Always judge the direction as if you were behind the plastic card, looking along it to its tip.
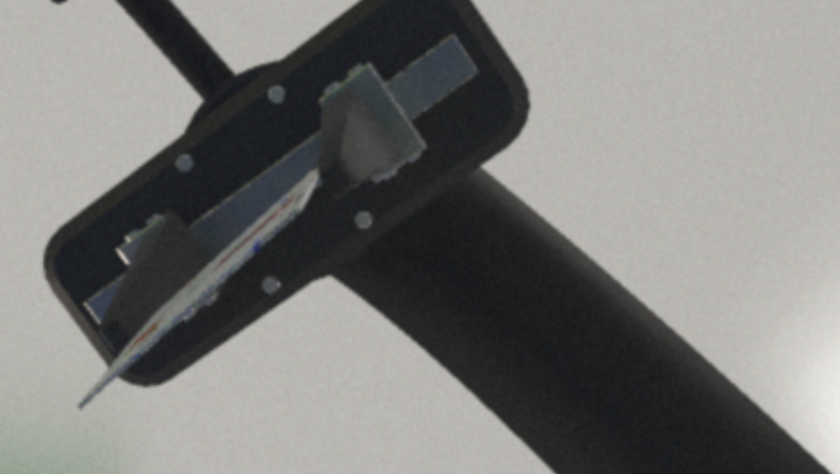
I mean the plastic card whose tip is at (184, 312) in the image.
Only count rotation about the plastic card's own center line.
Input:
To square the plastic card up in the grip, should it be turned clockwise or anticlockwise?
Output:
anticlockwise
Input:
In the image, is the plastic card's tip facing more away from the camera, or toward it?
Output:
toward
